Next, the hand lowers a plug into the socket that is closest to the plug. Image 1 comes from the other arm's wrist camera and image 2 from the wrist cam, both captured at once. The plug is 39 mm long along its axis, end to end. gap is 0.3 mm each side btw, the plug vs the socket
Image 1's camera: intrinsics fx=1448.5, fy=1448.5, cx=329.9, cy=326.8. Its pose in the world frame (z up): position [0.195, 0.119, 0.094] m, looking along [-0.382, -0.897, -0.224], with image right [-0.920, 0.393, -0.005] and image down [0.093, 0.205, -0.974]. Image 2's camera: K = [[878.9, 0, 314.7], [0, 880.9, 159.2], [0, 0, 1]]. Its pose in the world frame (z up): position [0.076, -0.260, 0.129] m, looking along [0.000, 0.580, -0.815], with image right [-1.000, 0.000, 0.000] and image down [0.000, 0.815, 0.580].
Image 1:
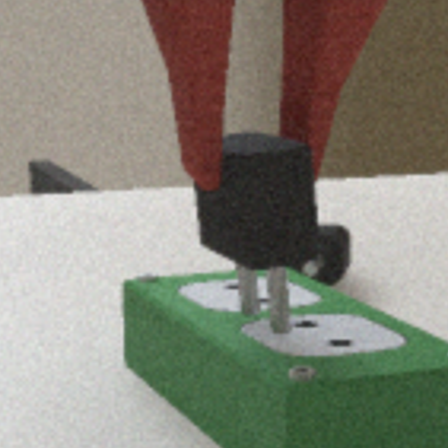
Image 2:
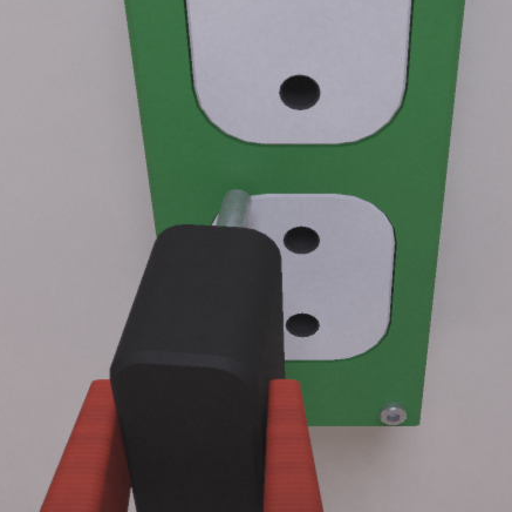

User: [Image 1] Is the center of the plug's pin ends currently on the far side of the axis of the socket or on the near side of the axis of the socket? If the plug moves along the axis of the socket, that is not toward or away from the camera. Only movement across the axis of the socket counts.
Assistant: Far side
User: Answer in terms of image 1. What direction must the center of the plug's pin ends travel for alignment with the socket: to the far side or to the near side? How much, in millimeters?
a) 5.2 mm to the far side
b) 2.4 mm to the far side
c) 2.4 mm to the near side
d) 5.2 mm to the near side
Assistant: d
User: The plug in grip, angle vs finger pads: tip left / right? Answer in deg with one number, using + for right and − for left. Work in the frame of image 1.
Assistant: +5
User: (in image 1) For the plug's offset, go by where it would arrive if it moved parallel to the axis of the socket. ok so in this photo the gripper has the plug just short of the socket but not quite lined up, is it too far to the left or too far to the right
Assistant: too far to the left
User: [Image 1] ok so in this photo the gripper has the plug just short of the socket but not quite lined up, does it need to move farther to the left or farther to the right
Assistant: farther to the right
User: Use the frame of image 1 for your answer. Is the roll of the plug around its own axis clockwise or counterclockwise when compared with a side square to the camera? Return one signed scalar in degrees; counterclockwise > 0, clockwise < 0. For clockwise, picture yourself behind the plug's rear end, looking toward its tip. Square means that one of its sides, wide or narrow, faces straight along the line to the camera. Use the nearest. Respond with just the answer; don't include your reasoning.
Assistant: +19
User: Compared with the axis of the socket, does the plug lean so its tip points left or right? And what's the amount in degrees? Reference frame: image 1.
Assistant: Right, 4 degrees
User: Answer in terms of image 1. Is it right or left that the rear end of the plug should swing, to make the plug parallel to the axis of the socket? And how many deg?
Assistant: Right, 4 degrees
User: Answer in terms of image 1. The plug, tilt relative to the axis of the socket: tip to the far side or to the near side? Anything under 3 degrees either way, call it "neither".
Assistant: neither
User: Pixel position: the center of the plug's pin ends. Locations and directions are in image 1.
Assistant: (265, 323)
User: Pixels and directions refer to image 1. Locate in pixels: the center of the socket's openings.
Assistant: (322, 333)
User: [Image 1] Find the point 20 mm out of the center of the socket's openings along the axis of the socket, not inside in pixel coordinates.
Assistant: (322, 241)
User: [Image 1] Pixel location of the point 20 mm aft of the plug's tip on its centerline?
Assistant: (257, 232)
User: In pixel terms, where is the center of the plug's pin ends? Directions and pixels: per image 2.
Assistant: (241, 246)
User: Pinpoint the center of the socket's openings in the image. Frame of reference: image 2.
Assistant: (302, 284)
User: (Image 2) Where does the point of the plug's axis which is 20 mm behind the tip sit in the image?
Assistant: (219, 341)
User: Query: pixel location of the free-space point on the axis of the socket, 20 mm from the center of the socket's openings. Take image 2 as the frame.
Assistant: (300, 379)
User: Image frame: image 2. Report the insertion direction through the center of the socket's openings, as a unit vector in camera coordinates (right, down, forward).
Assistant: [0.00, -0.58, 0.81]
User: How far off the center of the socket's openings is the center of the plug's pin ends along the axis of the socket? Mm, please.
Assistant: 1.2 mm
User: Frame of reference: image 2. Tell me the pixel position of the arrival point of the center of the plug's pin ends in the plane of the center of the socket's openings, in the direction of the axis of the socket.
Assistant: (241, 241)
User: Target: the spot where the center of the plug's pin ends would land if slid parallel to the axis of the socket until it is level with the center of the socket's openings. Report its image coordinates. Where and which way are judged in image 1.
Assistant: (266, 328)
